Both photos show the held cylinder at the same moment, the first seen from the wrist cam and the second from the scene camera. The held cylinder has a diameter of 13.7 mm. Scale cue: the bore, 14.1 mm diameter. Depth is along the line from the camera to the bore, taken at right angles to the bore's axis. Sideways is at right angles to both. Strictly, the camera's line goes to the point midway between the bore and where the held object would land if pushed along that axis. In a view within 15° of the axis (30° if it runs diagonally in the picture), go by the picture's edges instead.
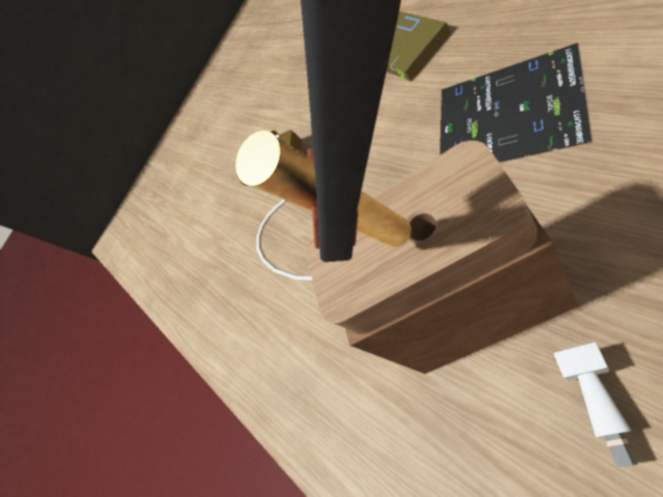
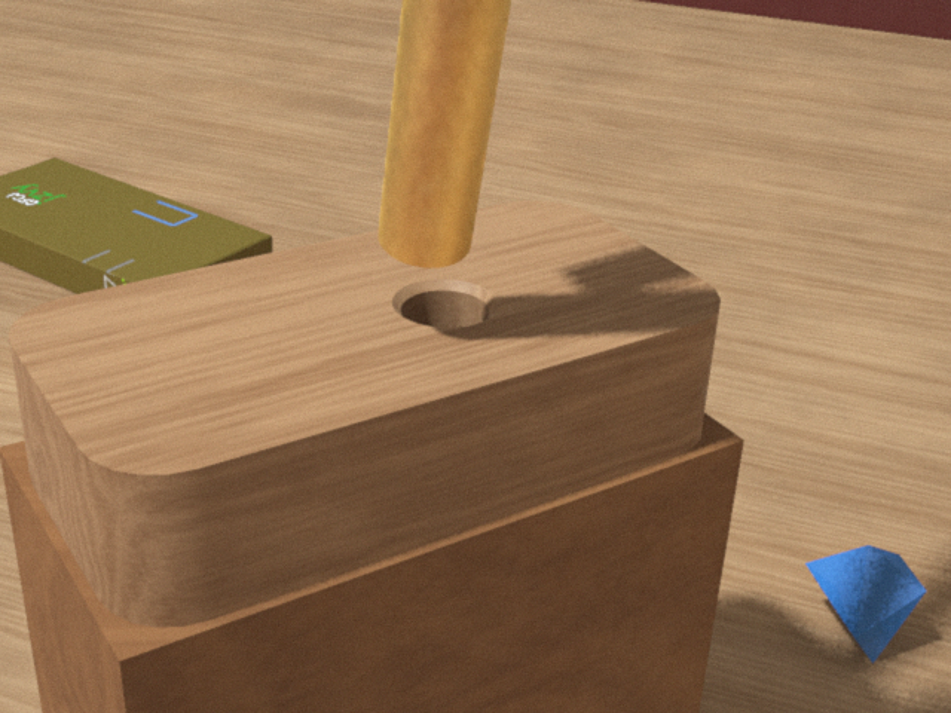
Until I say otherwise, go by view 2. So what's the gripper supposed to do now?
Tilt the held cylinder's tail end 5° left and 13° away from the camera, pivoting on its tip. Move the held cylinder 3.4 mm right and 9.6 mm away from the camera. Then slide it straight in.
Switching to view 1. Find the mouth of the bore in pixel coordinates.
[420, 225]
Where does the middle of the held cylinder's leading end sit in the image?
[395, 231]
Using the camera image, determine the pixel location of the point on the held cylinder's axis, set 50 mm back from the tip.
[337, 200]
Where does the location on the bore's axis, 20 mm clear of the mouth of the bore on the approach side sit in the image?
[401, 206]
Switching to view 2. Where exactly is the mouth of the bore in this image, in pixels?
[445, 302]
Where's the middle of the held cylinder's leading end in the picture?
[424, 238]
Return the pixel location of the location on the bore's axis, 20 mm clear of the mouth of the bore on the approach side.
[448, 184]
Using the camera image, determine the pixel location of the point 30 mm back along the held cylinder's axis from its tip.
[449, 55]
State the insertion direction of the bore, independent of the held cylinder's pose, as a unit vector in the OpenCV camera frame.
[-0.04, 0.87, 0.49]
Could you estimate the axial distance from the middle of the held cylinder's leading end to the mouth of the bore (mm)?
15.2 mm
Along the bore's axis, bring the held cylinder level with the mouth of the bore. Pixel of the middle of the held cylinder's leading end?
[422, 331]
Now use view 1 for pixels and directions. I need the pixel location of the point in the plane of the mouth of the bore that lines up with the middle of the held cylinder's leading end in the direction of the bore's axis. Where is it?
[410, 245]
